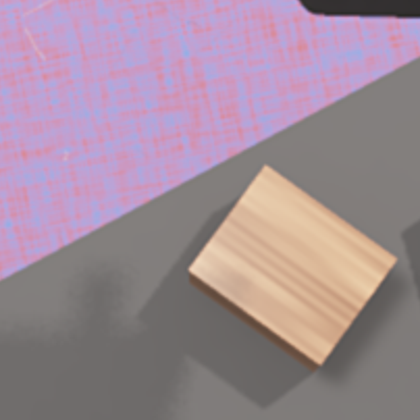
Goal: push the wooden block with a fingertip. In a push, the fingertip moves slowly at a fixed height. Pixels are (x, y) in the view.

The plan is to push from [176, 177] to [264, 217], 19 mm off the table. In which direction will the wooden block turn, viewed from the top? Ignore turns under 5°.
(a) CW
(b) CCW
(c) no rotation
a

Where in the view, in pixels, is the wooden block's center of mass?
[290, 271]

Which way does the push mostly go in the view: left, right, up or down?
right
